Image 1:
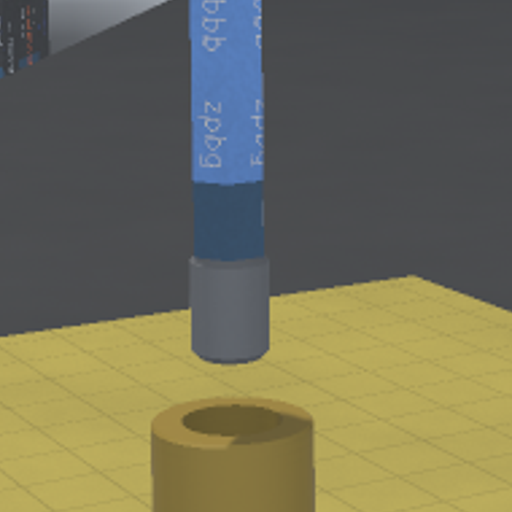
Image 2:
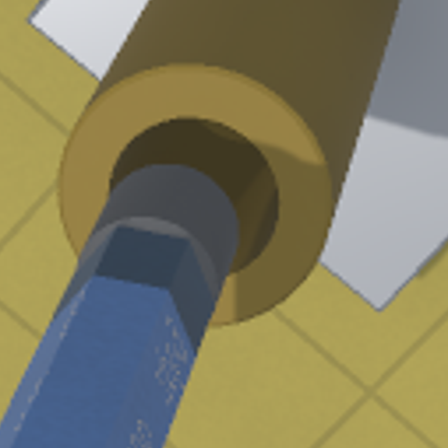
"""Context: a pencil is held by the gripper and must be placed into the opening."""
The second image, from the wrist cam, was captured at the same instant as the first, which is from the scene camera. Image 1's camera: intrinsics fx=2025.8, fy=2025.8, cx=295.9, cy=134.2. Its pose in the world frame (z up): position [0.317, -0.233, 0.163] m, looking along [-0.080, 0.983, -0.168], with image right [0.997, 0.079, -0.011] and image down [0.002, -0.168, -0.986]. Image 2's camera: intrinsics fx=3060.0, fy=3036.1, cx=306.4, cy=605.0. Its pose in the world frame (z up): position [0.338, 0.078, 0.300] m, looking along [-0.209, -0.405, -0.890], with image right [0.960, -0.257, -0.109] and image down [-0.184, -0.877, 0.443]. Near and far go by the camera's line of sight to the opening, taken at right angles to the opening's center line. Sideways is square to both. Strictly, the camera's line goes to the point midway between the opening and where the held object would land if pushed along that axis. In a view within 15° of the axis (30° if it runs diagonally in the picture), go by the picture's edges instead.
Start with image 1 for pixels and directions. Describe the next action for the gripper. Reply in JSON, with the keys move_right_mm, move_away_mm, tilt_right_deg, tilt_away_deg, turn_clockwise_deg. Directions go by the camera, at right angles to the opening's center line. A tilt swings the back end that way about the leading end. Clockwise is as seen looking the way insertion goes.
{"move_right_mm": 0.0, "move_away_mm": -1.0, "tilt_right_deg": 0, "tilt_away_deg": 0, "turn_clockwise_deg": 0}
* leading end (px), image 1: (230, 355)
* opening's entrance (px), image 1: (232, 420)
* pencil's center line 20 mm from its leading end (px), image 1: (228, 201)
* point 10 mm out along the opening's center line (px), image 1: (230, 344)
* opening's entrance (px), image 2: (193, 200)
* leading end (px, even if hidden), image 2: (172, 225)
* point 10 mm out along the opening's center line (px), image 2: (173, 245)
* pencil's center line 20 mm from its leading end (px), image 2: (129, 325)
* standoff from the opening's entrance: 8.2 mm
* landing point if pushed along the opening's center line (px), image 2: (188, 189)
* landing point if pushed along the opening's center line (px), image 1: (231, 417)
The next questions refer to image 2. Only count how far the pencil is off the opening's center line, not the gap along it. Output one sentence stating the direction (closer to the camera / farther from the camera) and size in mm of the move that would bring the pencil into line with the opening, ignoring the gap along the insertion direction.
Move it 0.7 mm farther from the camera.
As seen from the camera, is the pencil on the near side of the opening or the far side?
near
